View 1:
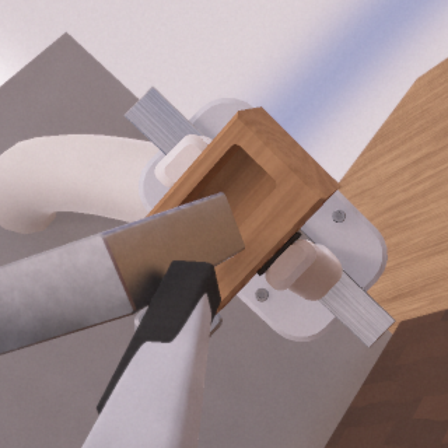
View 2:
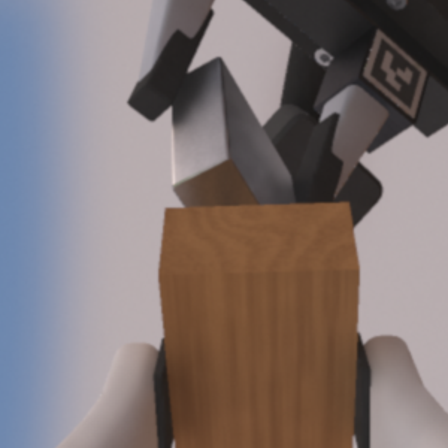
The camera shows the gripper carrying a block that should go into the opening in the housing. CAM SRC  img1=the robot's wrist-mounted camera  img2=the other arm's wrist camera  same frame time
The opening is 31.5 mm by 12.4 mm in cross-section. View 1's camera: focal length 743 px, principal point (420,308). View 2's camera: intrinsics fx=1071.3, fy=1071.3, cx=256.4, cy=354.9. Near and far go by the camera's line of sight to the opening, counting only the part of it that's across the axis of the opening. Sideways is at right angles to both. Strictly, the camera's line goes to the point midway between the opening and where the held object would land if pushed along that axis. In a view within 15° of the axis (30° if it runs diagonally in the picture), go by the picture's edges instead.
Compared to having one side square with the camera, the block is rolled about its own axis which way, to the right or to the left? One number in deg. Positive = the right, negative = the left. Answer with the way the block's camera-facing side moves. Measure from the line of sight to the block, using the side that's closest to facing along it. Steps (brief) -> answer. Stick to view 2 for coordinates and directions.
Across its leading end, its midline runs from (216,255) to (273,227)
Square to the camera, that would run from (211,244) to (277,237)
So it's rolled about 23° to the left
So: -23
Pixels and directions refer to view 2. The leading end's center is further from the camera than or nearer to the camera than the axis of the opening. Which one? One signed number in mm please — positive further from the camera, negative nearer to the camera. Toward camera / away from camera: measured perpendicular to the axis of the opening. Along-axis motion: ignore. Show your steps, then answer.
Leading end at (244,241), opening at (243,331)
Gap along the axis ≈ 24.6 mm
Pushed straight in, it lands at (245,328)
Its miss has a component of 3.2 px nearer to the camera
Scale that way ≈ 5.39 px/mm
Offset = 3.2 / 5.39 = 0.6 mm
So: -0.6
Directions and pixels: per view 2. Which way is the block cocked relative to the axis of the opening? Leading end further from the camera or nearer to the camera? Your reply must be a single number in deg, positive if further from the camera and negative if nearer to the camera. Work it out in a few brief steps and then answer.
Leading end at (244,241)
30 mm back along its center line: (235,157)
If it were straight, that would be at (243,157)
The difference has a component of 0.0 px further from the camera
At about 4.77 px/mm, that's 0.0 / 4.77 = 0.0 mm
Its back end leans asin(0.0 / 30) = 0° that way
So: 0
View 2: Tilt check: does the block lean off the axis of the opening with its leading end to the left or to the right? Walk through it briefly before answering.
Leading end at (244,241)
30 mm back along its center line: (235,157)
If it were straight, that would be at (243,157)
The difference has a component of 7.8 px to the left
At about 5.28 px/mm, that's 7.8 / 5.28 = 1.5 mm
Its back end leans asin(1.5 / 30) = 3° that way, so its leading end points to the right
So: right
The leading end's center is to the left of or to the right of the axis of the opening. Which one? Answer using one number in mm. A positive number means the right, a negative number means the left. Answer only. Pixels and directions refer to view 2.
0.4
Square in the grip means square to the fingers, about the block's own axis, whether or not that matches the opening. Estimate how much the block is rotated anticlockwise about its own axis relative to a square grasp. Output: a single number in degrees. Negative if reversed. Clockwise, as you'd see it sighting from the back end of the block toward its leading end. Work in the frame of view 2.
21
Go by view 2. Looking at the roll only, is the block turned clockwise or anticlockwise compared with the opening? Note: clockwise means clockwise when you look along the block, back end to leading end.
clockwise
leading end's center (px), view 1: (162,244)
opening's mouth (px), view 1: (210,214)
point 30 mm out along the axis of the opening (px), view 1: (150,247)
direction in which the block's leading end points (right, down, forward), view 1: [0.12, -0.28, 0.95]
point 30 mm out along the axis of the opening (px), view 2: (242,227)
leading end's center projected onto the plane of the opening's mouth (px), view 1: (209,218)
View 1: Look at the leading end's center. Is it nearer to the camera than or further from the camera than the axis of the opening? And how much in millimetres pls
0.4 mm further
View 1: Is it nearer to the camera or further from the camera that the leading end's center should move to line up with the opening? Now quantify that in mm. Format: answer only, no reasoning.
0.4 mm nearer
